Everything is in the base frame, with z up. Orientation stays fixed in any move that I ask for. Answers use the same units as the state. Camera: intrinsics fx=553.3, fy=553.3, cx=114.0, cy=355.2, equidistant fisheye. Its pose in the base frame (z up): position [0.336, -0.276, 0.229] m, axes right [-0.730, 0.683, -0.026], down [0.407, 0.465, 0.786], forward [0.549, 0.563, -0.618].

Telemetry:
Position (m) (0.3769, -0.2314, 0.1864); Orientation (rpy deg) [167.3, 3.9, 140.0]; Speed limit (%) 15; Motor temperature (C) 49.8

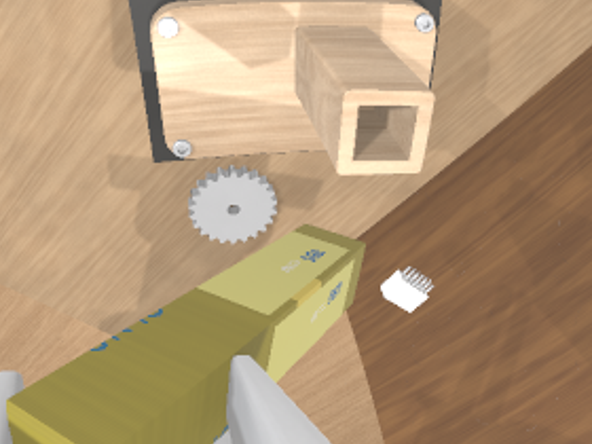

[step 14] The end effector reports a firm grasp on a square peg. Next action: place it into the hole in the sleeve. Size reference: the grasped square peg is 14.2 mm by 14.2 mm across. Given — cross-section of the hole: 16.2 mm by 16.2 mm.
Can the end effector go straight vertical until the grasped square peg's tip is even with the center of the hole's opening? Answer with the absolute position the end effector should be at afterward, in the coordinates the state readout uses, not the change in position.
(0.3769, -0.2314, 0.1547)
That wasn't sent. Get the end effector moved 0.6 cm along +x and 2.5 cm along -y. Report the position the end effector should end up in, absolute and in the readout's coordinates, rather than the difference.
(0.3829, -0.2564, 0.1864)
